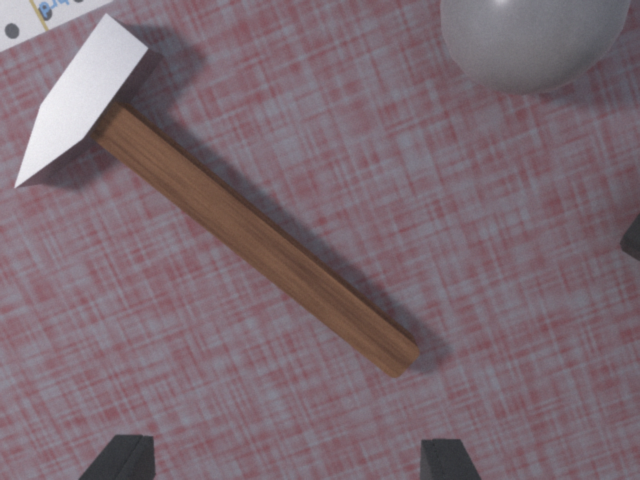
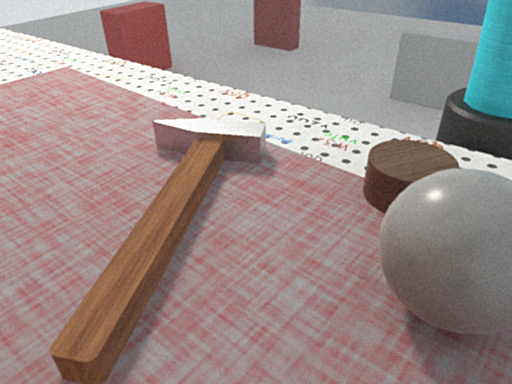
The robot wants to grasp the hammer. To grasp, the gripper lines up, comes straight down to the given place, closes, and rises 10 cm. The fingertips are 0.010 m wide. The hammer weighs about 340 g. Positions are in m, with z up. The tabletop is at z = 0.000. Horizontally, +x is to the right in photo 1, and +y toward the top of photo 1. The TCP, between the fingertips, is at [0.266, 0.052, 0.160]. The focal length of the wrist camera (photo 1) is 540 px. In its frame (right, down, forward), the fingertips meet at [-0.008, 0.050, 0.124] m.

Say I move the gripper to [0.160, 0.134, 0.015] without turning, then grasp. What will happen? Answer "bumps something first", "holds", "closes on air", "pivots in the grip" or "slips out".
holds
